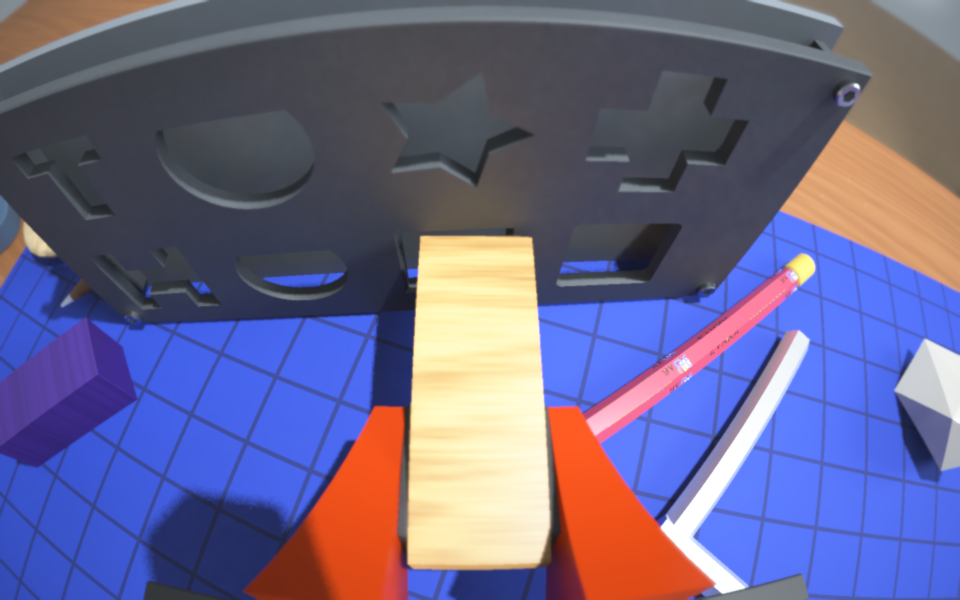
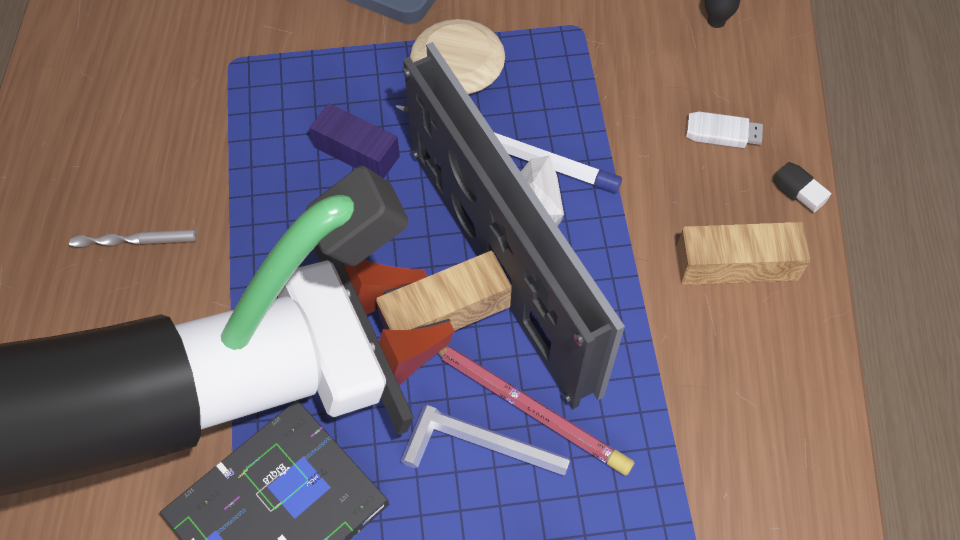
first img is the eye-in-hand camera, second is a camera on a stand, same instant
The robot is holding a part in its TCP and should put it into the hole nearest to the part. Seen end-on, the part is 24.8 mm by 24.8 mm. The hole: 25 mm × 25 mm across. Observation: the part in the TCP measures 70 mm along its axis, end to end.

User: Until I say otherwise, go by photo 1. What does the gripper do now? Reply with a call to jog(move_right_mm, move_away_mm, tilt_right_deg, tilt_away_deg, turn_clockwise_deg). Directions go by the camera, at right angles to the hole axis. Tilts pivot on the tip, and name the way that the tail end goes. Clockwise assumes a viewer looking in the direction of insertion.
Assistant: jog(-4.9, 0.4, 4, 0, 0)
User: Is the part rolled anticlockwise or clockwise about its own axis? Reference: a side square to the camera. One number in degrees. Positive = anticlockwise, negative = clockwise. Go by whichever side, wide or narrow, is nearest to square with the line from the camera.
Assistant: -2
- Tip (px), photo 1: (474, 263)
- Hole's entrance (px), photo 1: (454, 263)
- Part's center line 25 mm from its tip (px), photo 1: (475, 359)
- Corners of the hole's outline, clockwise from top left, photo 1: (398, 235), (509, 230), (501, 286), (408, 290)
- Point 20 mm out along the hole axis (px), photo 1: (459, 337)
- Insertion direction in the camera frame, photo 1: [-0.07, -0.88, 0.48]
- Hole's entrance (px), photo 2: (499, 271)
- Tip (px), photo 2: (501, 278)
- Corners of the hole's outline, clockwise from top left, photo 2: (488, 243), (510, 278), (509, 299), (488, 264)
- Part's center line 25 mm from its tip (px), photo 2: (461, 295)
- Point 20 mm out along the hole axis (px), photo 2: (467, 286)
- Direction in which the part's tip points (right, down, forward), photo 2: [0.91, -0.38, 0.20]
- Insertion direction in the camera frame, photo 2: [0.88, -0.43, 0.22]
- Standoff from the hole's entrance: 1 mm
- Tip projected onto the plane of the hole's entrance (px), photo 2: (503, 277)
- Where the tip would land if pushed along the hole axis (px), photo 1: (474, 260)
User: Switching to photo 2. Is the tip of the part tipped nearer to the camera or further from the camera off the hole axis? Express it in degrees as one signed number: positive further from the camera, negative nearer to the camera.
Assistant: -1
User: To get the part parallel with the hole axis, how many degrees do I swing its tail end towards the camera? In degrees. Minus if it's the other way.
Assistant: 1
